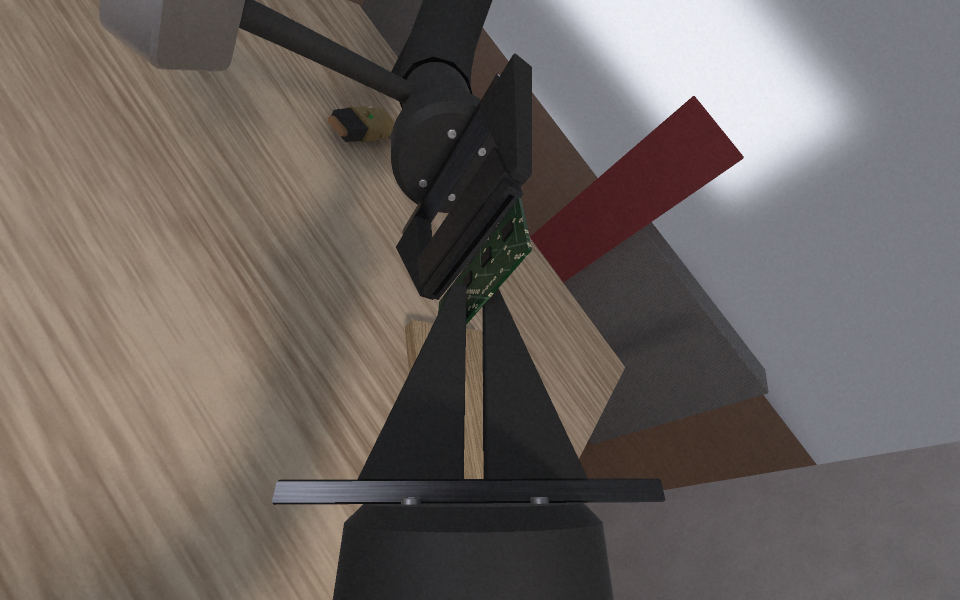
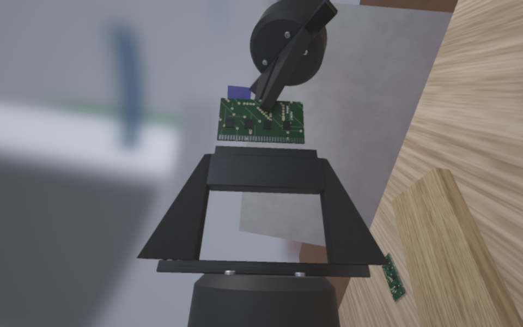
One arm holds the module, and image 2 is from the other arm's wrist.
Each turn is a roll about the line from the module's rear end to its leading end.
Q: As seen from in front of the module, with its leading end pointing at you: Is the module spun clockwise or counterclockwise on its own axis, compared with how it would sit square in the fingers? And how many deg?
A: counterclockwise, 29°
